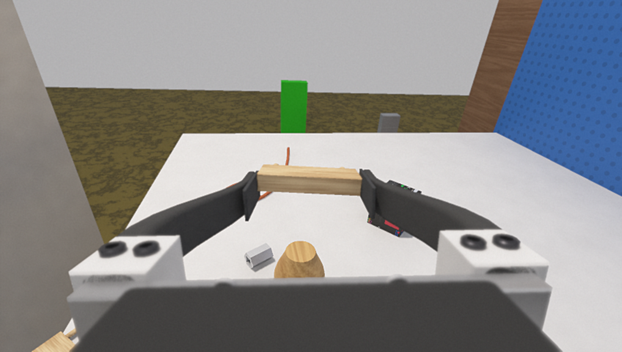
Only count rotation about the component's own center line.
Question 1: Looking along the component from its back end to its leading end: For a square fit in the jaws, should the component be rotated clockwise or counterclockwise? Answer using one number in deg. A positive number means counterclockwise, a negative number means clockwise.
4
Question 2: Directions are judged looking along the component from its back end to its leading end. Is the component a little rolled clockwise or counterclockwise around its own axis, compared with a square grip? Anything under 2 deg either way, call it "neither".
Clockwise
